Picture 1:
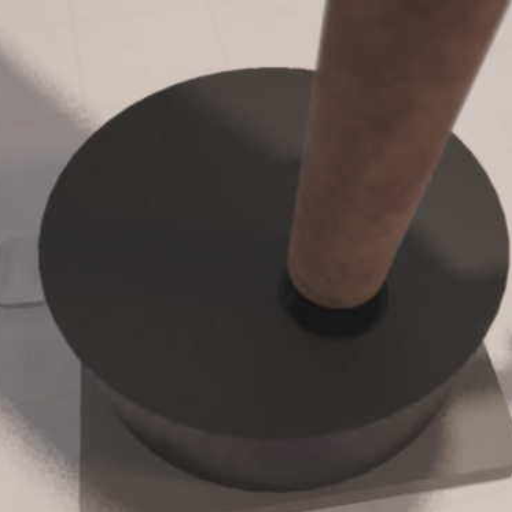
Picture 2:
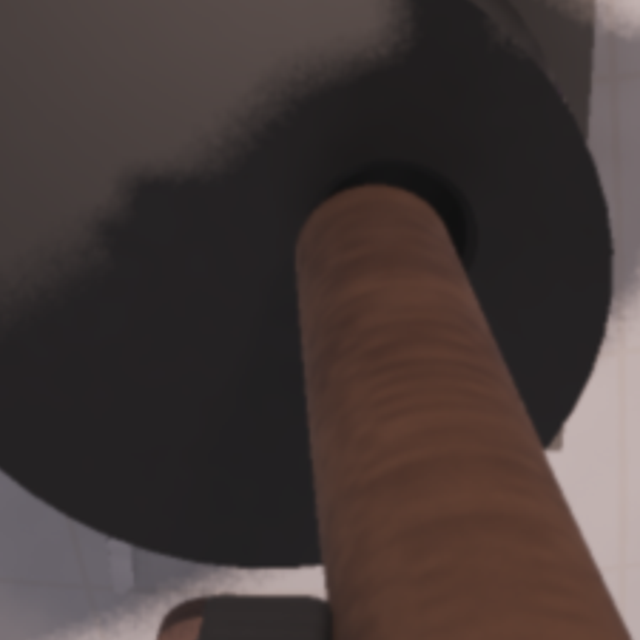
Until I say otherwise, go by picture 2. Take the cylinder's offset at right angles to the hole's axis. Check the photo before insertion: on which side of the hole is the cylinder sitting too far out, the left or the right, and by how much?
The left, 2.4 mm
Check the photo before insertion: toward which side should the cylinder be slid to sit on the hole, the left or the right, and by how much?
The right, 2.4 mm
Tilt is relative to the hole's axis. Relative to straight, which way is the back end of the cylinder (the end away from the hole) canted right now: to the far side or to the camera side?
Camera side
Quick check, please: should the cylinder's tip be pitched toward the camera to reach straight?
Yes
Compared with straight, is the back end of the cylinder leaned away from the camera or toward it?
Toward the camera
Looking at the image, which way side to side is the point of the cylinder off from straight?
Left
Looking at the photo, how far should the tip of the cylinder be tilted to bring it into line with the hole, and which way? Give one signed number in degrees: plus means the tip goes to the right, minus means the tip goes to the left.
6°
